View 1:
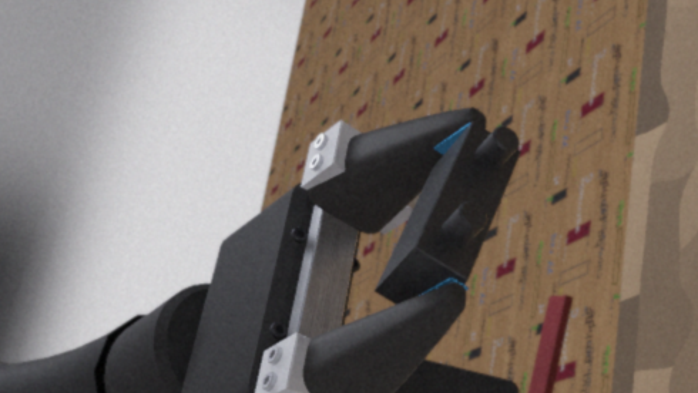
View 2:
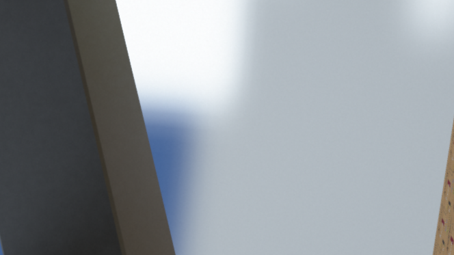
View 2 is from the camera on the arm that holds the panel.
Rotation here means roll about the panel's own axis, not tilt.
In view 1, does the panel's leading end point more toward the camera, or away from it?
toward

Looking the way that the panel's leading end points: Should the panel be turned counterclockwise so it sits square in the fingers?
no
